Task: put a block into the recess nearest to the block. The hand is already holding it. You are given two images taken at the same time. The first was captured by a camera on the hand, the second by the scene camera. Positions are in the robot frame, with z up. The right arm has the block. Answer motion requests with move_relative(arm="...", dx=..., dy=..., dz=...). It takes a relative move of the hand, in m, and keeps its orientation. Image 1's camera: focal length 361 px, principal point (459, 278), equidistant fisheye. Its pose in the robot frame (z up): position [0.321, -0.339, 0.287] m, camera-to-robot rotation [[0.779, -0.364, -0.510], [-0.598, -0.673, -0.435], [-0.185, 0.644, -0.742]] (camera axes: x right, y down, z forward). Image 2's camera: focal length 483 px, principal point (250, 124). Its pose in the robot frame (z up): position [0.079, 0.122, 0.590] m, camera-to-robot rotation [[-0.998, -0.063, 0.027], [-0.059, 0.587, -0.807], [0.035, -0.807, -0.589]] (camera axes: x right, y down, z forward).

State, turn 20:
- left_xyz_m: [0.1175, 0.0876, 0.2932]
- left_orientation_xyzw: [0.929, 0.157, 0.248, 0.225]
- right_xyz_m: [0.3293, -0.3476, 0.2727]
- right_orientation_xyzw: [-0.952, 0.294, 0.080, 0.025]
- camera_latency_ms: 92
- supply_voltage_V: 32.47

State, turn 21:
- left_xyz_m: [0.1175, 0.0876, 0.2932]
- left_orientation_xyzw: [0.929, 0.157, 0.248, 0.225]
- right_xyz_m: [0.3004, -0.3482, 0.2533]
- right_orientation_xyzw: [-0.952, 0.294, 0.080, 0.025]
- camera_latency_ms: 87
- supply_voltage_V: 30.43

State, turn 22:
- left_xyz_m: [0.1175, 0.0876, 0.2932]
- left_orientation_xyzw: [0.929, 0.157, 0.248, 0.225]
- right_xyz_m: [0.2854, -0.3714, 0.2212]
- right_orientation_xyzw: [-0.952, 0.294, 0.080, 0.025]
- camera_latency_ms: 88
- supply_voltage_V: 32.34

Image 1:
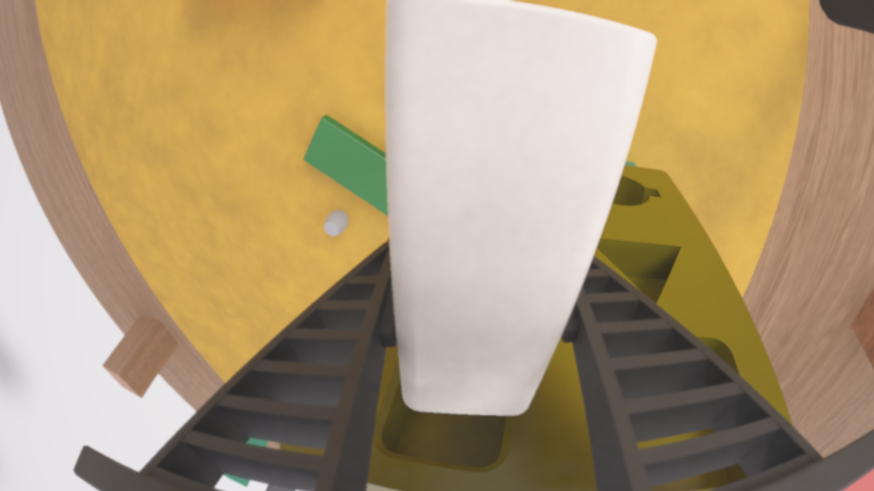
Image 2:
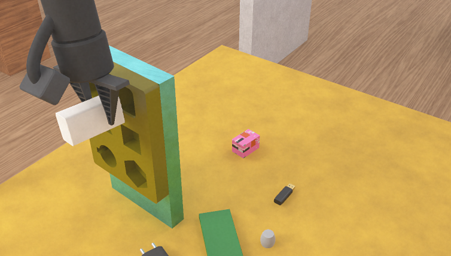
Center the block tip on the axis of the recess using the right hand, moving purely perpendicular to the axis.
move_relative(arm="right", dx=-0.0031, dy=0.0021, dz=0.0058)
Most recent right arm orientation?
[-0.952, 0.294, 0.080, 0.025]
